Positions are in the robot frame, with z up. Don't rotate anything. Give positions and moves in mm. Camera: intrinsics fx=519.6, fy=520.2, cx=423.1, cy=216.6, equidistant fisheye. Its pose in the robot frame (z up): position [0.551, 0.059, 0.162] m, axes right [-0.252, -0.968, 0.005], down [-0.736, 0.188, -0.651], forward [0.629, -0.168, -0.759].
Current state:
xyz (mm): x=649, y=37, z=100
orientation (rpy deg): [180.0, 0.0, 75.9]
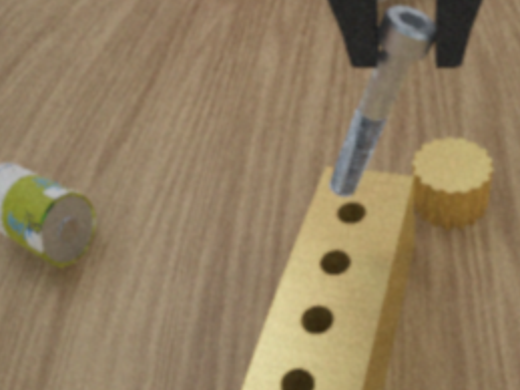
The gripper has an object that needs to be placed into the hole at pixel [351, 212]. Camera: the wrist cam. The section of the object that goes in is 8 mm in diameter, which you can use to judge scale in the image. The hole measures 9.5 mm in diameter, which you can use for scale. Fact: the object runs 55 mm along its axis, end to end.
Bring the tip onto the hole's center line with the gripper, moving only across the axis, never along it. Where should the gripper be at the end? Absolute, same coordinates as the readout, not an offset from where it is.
x=656, y=35, z=100
